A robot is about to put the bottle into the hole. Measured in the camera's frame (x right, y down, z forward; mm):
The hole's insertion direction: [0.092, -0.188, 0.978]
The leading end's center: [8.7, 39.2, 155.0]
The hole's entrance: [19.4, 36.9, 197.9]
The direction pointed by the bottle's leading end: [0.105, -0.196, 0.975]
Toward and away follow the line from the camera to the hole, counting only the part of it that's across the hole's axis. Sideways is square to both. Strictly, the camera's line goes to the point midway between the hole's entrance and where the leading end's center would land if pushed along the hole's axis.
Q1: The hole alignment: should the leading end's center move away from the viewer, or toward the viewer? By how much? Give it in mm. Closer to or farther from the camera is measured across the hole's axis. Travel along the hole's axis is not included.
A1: 5.7 mm away
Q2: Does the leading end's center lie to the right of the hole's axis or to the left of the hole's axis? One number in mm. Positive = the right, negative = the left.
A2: -6.9
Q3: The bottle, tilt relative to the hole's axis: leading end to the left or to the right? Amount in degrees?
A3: 1° right
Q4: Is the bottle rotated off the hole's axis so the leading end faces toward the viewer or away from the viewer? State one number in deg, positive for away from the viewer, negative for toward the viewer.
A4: -1
